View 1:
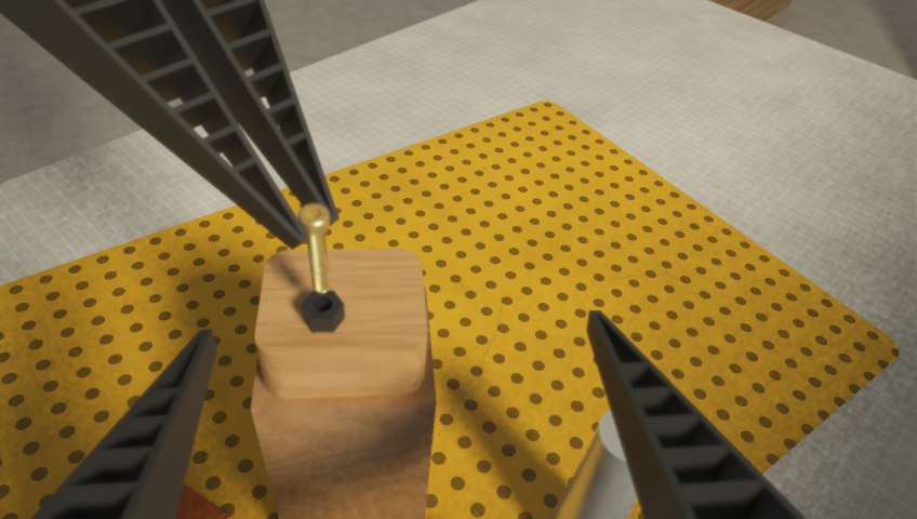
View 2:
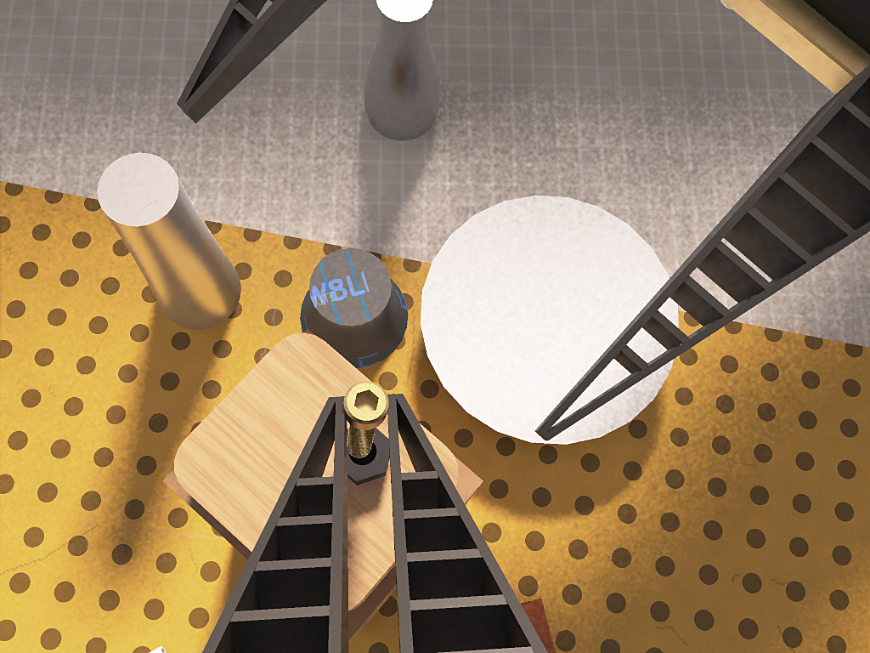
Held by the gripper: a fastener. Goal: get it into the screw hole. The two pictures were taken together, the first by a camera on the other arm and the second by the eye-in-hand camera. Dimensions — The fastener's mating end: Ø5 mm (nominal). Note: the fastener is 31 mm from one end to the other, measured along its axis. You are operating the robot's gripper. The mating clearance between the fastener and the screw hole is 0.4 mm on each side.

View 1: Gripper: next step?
Tilt the fastener's top 6.6 deg away from the viewer, pivoting on its tip. Then guide it straight in.
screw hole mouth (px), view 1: [322, 304]
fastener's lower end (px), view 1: [321, 286]
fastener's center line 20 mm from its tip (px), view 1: [316, 241]
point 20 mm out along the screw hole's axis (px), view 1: [317, 255]
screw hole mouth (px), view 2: [362, 451]
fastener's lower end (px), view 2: [359, 446]
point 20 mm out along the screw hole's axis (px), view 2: [359, 434]
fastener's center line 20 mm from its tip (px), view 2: [363, 419]
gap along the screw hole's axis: 7.2 mm
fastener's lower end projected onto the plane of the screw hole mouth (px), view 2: [360, 452]
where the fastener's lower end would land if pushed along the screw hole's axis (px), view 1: [323, 303]
